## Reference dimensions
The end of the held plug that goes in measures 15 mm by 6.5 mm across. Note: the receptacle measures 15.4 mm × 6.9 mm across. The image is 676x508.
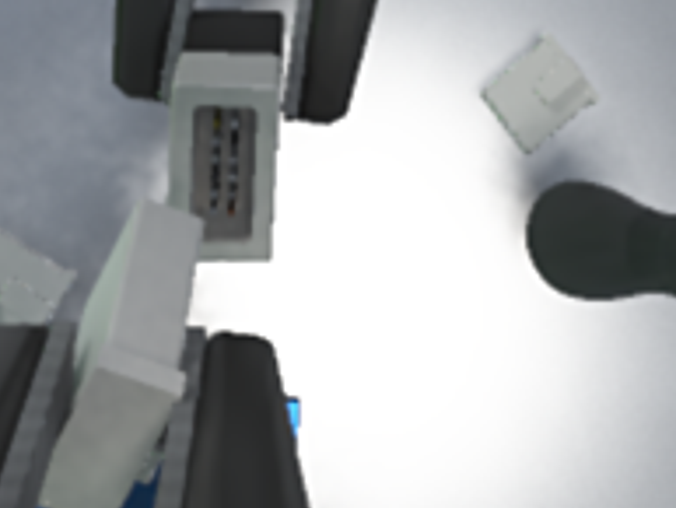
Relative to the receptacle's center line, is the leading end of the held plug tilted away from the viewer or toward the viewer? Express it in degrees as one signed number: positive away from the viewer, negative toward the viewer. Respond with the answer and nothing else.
-16
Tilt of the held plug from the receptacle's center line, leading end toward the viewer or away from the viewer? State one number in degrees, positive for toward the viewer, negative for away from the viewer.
16
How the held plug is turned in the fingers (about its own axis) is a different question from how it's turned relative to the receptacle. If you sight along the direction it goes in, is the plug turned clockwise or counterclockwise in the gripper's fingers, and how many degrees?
Clockwise, 21 degrees
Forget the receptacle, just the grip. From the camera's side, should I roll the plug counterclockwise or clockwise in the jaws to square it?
counterclockwise
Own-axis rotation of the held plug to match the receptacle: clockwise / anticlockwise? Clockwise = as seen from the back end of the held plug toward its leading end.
Anticlockwise
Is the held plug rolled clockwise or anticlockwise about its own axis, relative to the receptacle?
Clockwise
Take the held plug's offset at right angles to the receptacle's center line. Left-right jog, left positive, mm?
-6.0 mm
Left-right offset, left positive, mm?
6.0 mm
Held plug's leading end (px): (144, 262)
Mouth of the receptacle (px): (222, 175)
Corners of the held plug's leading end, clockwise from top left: (140, 193), (206, 217), (148, 328), (84, 305)
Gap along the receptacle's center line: 17.1 mm
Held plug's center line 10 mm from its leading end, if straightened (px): (128, 328)
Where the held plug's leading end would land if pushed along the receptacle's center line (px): (166, 174)
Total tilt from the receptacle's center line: 16°
